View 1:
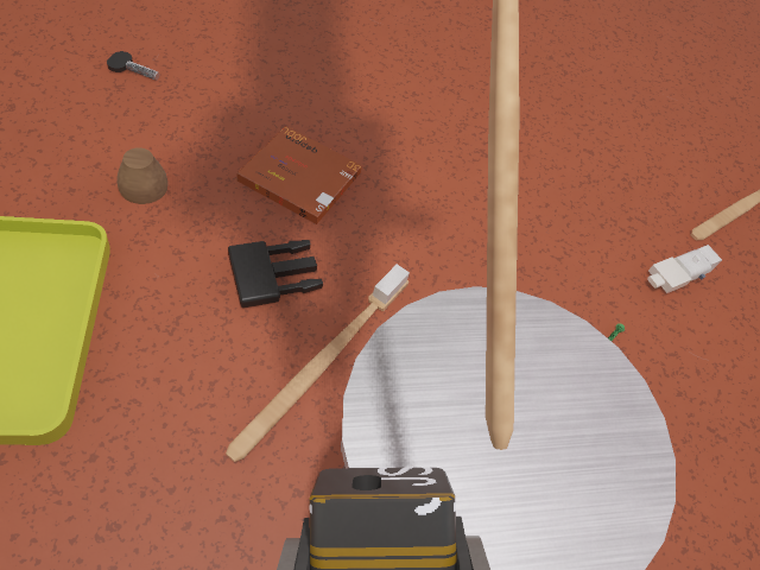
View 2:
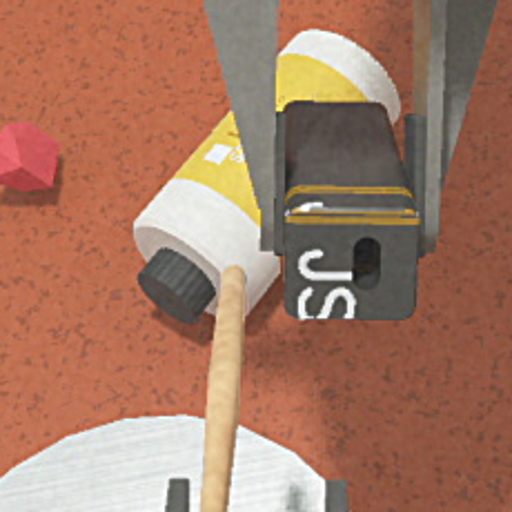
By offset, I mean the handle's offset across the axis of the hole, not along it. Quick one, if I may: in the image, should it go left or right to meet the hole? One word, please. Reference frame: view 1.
left
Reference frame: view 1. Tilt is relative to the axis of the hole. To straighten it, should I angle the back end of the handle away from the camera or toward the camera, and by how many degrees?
Away from the camera, 11 degrees
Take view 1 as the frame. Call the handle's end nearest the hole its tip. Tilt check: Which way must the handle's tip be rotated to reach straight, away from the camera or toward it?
The tip must be rotated 11° toward the camera.
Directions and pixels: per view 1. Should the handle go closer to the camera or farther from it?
Closer
